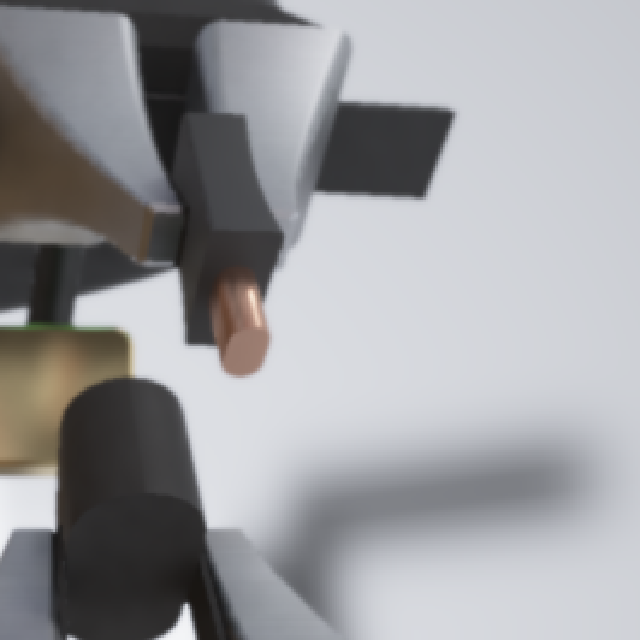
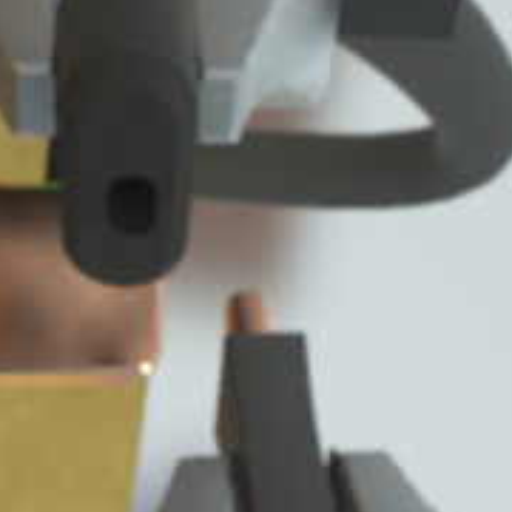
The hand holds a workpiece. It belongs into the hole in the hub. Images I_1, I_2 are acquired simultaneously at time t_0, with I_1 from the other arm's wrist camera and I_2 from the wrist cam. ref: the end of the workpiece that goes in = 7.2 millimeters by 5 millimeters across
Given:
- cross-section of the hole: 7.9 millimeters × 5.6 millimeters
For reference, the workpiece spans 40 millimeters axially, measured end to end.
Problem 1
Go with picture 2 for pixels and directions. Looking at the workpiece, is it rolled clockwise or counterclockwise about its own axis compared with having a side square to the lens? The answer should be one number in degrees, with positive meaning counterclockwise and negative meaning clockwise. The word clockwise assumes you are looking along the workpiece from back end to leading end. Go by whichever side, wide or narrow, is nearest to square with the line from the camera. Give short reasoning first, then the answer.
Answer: Across its leading end, its midline runs from (224, 313) to (266, 312)
Square to the camera, that would run from (224, 316) to (266, 309)
So it's rolled about 12° clockwise
Final answer: -12
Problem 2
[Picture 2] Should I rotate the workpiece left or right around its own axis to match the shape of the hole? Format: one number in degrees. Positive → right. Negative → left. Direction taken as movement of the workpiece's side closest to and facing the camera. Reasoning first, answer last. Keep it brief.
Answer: Across its leading end, its midline runs from (224, 313) to (266, 312)
Matched to the hole, that would run from (224, 312) to (266, 312)
So it's rolled about 2° left
Final answer: 2
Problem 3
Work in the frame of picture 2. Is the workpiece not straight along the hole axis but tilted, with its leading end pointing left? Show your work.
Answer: Leading end at (245, 312)
20 mm back along its center line: (266, 446)
If it were straight, that would be at (259, 449)
The difference has a component of 7.4 px right
At about 9.63 px/mm, that's 7.4 / 9.63 = 0.8 mm
Its back end leans asin(0.8 / 20) = 2° that way, so its leading end points left
Final answer: yes
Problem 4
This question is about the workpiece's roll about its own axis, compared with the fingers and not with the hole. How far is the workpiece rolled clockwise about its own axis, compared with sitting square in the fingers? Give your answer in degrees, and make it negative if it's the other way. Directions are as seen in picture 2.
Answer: 3
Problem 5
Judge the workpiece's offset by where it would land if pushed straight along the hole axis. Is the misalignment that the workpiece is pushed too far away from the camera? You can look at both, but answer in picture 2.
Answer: Yes
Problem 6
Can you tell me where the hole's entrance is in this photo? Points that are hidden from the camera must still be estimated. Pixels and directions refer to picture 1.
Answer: (119, 449)
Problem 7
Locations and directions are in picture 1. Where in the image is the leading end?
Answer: (246, 353)
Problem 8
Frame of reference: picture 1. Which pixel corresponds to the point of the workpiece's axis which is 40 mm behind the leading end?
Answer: (203, 173)
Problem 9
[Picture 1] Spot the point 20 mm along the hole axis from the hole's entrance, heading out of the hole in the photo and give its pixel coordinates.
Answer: (105, 343)
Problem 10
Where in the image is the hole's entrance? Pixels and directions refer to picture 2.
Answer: (131, 207)
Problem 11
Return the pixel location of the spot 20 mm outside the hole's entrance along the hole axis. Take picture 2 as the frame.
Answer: (133, 343)
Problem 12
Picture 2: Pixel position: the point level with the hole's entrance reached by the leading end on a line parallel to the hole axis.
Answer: (243, 295)
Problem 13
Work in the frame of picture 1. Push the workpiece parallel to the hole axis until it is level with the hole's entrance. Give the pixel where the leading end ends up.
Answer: (250, 371)
